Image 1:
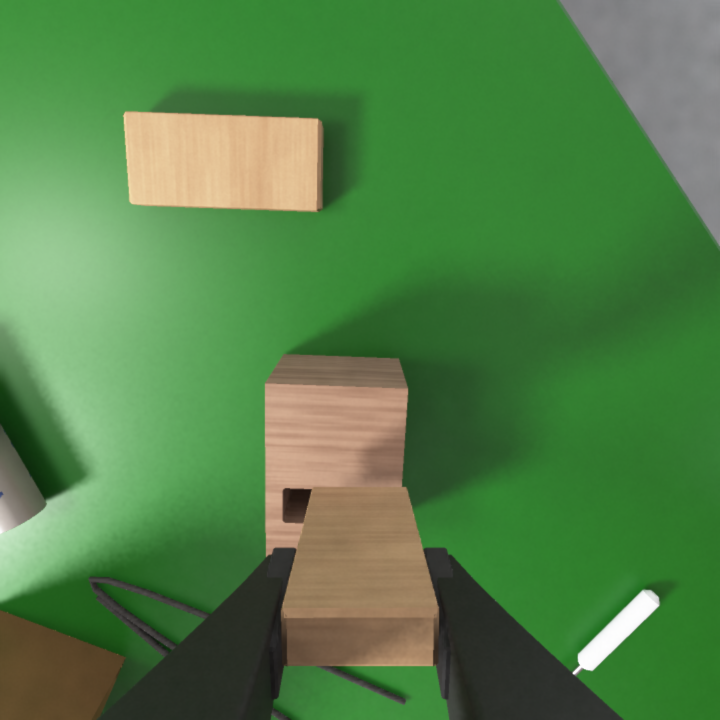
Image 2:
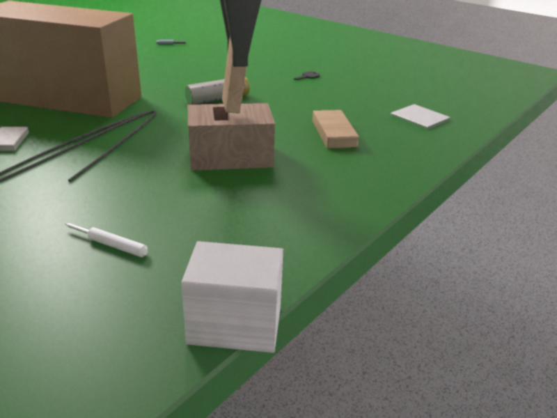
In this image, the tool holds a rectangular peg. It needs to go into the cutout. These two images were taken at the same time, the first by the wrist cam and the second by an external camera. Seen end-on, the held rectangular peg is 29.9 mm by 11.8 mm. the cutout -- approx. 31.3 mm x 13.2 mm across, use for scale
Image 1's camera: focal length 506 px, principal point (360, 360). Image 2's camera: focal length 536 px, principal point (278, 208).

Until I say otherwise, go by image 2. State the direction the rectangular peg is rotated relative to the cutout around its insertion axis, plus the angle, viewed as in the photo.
counterclockwise, 2°
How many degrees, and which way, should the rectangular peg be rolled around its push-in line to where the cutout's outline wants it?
2° clockwise.
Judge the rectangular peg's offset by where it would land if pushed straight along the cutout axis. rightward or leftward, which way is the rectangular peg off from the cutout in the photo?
rightward
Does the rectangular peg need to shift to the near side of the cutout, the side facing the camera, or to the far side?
far
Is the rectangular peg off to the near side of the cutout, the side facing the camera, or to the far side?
near
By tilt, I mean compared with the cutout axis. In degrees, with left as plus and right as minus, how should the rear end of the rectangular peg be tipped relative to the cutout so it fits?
+8°
